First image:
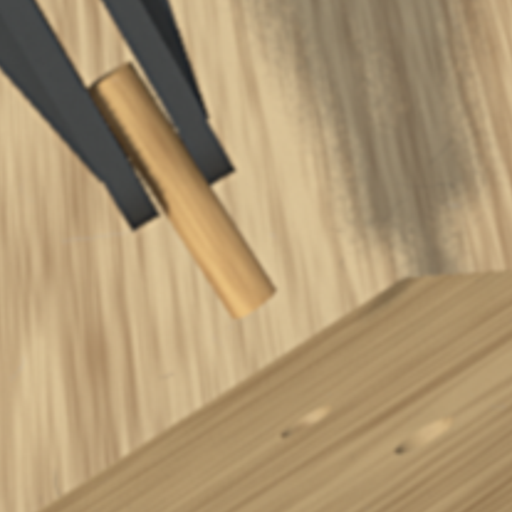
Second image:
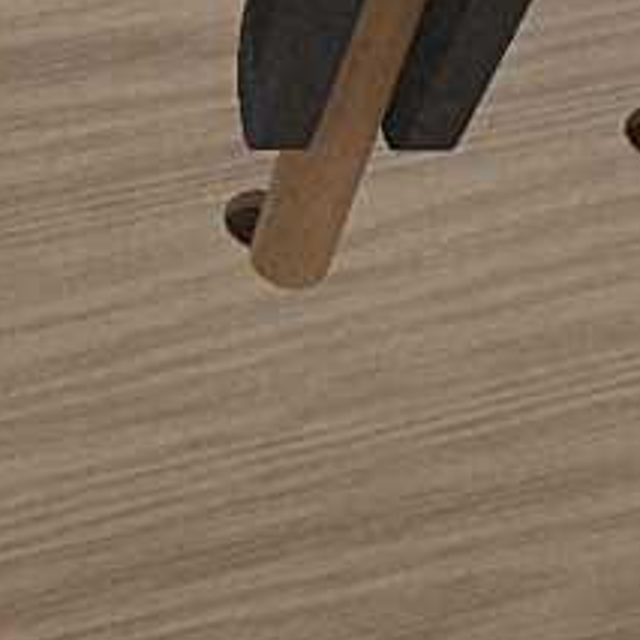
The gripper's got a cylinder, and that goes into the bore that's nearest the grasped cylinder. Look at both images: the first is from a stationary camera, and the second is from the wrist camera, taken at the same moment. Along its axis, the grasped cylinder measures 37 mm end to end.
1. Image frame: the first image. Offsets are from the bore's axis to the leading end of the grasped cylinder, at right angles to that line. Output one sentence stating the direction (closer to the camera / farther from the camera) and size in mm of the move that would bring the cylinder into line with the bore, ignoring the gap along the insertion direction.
Move it 15 mm closer to the camera.
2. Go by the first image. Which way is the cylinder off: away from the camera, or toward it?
away
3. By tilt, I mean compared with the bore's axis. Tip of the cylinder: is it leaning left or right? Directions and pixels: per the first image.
Right.
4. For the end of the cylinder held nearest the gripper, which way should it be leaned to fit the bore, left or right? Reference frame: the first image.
right
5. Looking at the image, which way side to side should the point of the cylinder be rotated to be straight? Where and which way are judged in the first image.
Left
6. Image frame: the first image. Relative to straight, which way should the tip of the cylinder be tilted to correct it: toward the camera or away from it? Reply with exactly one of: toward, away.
toward
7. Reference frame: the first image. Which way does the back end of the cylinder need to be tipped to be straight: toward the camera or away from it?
The back end needs to be tipped away from the camera.
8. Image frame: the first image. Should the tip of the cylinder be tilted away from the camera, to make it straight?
No
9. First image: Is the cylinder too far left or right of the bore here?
right
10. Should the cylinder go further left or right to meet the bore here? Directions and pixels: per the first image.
left
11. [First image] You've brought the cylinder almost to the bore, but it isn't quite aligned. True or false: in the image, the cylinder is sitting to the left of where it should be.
False
